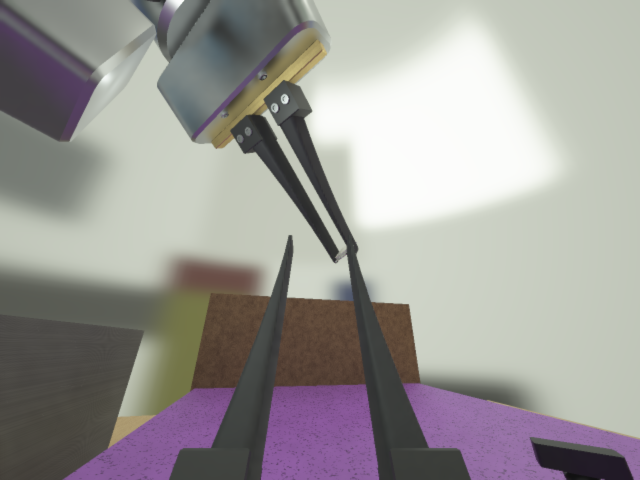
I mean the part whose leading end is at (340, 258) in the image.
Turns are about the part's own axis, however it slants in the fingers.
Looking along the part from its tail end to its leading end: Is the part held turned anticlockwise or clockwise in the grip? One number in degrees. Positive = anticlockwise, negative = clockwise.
-14
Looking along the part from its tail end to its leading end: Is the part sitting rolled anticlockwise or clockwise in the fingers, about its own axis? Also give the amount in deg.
Clockwise, 14°
